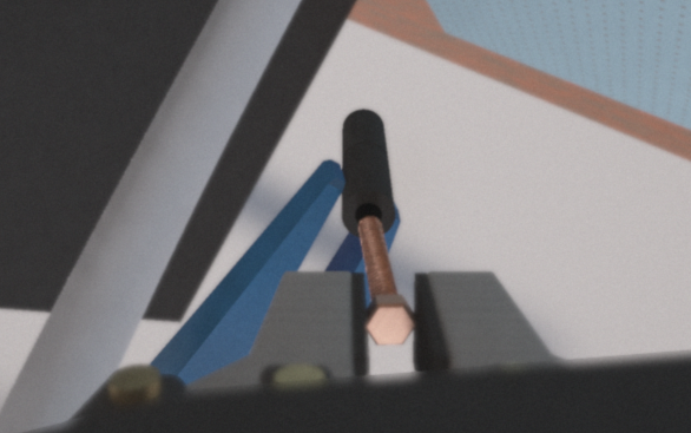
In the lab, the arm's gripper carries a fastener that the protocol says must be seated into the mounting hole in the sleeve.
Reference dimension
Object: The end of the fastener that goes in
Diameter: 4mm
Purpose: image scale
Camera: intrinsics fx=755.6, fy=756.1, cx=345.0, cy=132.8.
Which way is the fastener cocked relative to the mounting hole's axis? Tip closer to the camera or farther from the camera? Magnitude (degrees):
3 deg farther

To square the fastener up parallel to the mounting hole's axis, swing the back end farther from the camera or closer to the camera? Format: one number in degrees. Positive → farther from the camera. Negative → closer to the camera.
3

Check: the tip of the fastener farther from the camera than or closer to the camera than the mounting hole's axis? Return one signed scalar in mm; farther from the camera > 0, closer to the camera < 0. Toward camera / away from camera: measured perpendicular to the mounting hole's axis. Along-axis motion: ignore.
1.6

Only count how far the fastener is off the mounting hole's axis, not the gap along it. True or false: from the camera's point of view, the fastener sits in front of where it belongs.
False

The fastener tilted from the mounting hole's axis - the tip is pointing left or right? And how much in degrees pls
4 deg left

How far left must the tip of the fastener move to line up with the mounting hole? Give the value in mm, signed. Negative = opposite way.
0.1

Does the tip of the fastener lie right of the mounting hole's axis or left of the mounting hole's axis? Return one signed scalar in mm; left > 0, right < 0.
-0.1

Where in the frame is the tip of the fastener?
(369, 225)

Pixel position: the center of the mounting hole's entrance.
(368, 215)

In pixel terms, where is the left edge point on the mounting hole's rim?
(354, 215)

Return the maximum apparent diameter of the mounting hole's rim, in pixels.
27

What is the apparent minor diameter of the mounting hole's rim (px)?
24

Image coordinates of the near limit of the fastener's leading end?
(369, 215)

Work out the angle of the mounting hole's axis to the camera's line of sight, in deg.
28

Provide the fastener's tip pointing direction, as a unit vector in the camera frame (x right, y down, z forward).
[-0.06, -0.31, 0.95]

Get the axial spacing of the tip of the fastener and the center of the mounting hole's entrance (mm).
0.9

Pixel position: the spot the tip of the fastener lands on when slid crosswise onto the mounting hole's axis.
(368, 217)

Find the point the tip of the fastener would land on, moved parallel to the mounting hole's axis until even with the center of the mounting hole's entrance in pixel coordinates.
(369, 223)
